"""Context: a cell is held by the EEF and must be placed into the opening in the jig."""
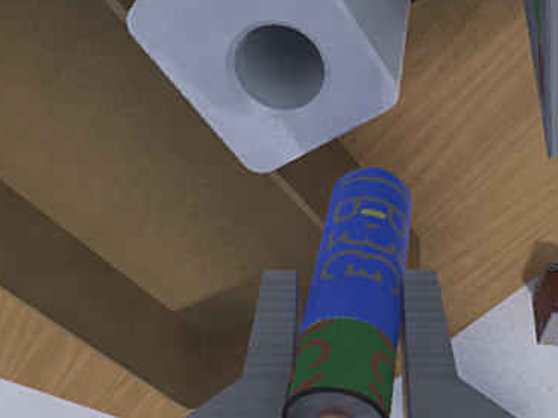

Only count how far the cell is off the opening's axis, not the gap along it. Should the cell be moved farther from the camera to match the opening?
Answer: No

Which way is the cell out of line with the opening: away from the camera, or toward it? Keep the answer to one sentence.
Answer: It is out of line away from the camera.

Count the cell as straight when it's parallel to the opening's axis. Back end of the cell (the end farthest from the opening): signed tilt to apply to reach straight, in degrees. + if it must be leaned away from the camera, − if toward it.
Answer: 2°

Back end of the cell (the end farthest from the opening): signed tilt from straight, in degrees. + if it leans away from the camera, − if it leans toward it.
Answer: -2°

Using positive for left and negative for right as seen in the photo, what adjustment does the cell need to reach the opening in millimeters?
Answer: +19.9 mm

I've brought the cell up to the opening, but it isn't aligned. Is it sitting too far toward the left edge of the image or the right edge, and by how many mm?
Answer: The right edge, 19.9 mm

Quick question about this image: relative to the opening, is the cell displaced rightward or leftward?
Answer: It's displaced rightward.
